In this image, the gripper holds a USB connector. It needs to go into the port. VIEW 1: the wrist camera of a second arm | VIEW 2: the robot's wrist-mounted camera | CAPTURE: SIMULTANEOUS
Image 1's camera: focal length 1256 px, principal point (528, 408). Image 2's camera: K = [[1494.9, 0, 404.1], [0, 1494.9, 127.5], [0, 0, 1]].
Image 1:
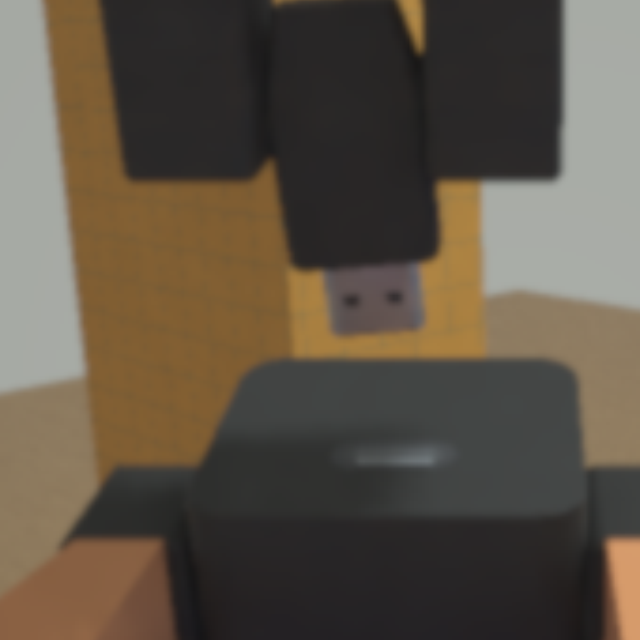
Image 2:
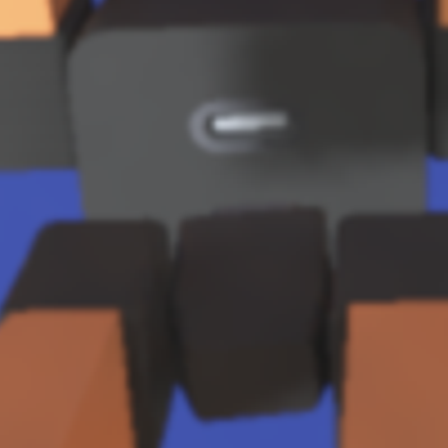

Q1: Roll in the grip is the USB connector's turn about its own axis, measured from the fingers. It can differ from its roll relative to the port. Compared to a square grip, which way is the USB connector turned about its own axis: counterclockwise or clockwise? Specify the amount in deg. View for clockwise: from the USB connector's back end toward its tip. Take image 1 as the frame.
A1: counterclockwise, 2 deg
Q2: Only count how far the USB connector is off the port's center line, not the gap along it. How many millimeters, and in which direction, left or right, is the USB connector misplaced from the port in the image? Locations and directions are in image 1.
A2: 0.7 mm, left
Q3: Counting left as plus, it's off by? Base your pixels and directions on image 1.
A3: 0.7 mm
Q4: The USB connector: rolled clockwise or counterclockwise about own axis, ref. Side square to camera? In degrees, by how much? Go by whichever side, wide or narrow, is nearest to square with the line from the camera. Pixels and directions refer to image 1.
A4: clockwise, 7 deg
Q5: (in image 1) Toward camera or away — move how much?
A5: 4.6 mm toward the camera.
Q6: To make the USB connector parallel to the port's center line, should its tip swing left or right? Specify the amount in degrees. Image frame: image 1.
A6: left, 4 deg
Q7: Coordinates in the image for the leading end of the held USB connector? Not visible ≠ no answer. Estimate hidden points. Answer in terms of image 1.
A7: (378, 329)
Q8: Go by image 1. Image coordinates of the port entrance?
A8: (394, 455)
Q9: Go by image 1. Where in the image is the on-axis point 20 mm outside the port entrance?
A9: (382, 234)
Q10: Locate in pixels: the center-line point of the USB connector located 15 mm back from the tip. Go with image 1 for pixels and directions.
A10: (356, 159)
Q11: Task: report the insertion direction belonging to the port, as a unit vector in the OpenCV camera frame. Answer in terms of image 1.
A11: [0.00, 0.90, 0.44]
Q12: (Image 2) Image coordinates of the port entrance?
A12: (248, 126)
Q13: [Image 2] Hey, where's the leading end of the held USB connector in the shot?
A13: (256, 215)
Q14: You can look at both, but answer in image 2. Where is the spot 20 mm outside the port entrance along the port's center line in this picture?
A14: (228, 219)
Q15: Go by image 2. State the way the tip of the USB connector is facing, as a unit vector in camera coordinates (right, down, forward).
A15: [-0.08, -0.38, 0.92]
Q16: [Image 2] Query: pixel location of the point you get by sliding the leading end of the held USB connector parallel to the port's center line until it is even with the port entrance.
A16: (265, 169)
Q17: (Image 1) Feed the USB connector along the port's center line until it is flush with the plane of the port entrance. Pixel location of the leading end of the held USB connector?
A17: (384, 431)
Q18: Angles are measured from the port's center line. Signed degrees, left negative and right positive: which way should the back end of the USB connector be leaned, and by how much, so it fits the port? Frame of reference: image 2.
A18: -4°
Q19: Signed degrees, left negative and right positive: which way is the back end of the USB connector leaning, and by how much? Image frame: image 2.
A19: +4°
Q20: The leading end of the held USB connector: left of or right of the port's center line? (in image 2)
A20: right
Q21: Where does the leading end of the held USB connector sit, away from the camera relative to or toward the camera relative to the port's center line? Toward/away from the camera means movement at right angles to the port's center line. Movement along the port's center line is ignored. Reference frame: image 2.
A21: away
